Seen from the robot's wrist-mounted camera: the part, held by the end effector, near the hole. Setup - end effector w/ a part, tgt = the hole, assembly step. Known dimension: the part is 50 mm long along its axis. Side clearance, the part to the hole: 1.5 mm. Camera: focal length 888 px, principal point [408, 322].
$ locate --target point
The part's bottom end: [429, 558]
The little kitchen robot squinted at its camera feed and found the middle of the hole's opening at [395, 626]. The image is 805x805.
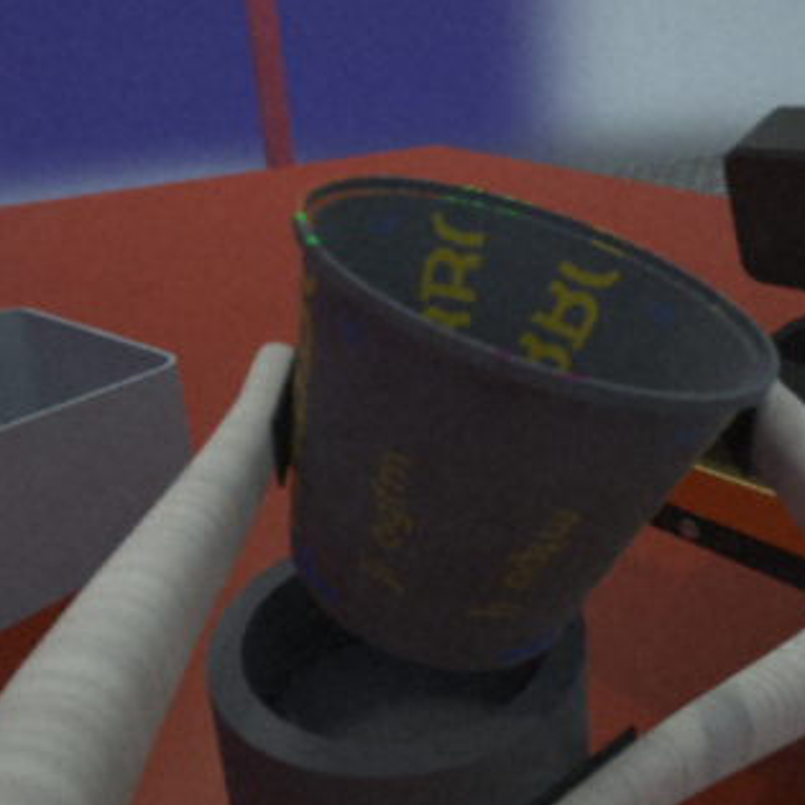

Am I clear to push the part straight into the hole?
Not yet. Swing the part's tail end 20° left and 7° farther from the camera, pivoting on its lower end. Move the part 6.1 mm left and 3.8 mm closer to the camera. Then guide it straight in.
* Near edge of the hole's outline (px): [402, 743]
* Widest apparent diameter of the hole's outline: 311 px
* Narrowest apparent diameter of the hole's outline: 200 px
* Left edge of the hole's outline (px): [241, 641]
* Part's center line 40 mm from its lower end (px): [512, 330]
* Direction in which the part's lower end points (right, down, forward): [-0.28, 0.88, 0.39]
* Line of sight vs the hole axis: 53°
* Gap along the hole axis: 8.9 mm
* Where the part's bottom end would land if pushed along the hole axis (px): [433, 606]
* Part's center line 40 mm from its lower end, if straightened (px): [408, 311]
